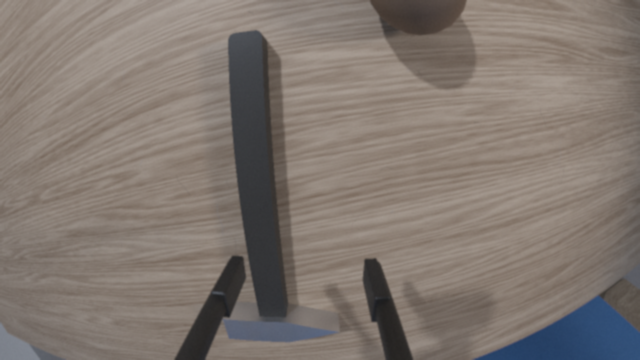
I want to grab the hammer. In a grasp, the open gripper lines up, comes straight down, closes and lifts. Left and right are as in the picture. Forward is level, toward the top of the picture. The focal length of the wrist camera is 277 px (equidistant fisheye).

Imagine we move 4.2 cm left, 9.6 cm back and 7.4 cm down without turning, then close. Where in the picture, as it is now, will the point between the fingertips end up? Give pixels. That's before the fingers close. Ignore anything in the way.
(265, 310)

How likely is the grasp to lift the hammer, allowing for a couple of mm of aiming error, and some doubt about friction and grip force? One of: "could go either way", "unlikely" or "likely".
could go either way
